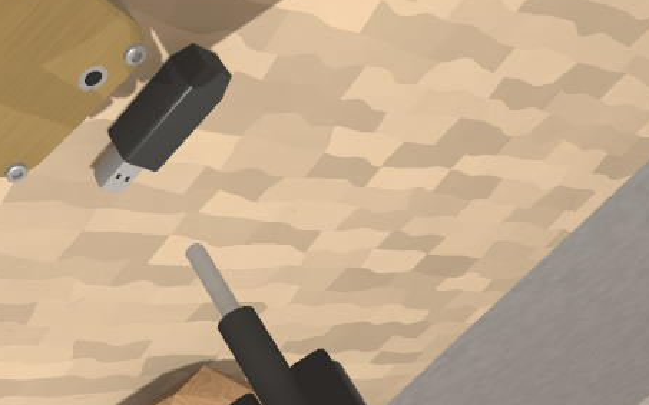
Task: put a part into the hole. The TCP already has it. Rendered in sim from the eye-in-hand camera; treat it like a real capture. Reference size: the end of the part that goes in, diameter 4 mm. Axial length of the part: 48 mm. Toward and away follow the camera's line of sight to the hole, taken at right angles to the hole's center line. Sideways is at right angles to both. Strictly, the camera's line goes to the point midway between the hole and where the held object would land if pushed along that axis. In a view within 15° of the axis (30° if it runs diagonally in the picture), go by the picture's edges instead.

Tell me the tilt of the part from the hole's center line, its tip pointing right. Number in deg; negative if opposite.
0
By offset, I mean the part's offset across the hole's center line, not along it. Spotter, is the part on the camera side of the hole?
Yes
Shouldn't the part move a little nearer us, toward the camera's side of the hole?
No
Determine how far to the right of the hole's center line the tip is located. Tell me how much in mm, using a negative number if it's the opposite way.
-0.4
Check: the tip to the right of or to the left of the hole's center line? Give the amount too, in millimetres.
Left, 0.4 mm
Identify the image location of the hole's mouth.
[93, 78]
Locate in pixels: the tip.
[193, 248]
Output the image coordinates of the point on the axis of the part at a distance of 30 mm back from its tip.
[266, 370]
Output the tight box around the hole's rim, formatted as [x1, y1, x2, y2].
[84, 70, 102, 85]
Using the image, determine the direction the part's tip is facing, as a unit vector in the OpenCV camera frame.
[-0.40, -0.76, 0.50]
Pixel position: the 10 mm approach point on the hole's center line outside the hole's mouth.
[110, 107]
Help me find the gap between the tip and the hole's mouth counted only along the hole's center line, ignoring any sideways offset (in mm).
54.2 mm
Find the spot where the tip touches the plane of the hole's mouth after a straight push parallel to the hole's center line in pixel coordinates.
[87, 72]
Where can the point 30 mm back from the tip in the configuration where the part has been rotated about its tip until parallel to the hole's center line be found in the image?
[265, 369]
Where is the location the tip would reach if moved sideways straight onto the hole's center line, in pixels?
[198, 253]
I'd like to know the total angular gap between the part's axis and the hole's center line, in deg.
1°
